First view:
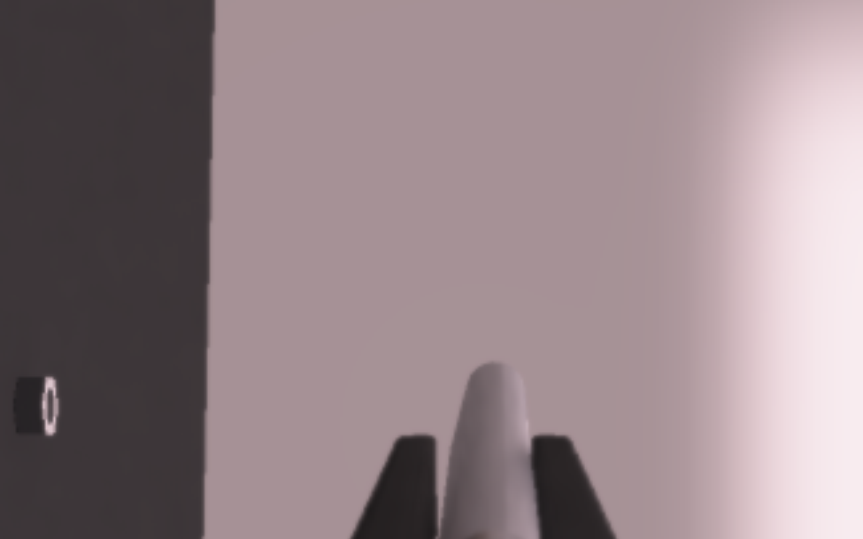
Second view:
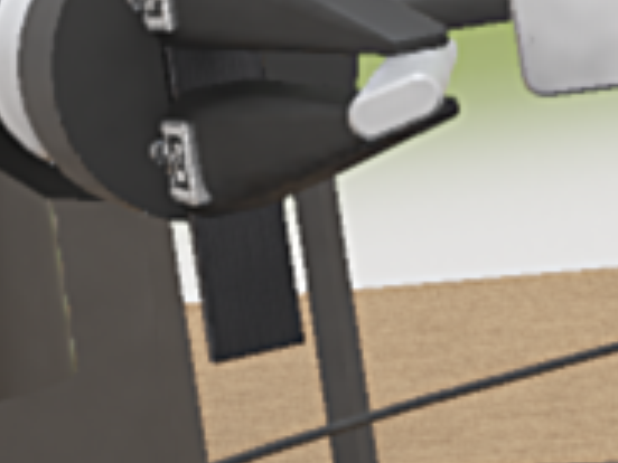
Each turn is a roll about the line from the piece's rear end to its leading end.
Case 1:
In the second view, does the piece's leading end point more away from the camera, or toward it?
toward

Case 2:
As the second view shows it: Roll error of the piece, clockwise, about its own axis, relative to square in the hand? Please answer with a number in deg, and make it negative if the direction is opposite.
-14

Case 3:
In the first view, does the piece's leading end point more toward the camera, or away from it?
away

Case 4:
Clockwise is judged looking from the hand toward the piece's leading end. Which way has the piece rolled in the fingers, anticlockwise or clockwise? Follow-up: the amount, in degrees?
clockwise, 14 degrees
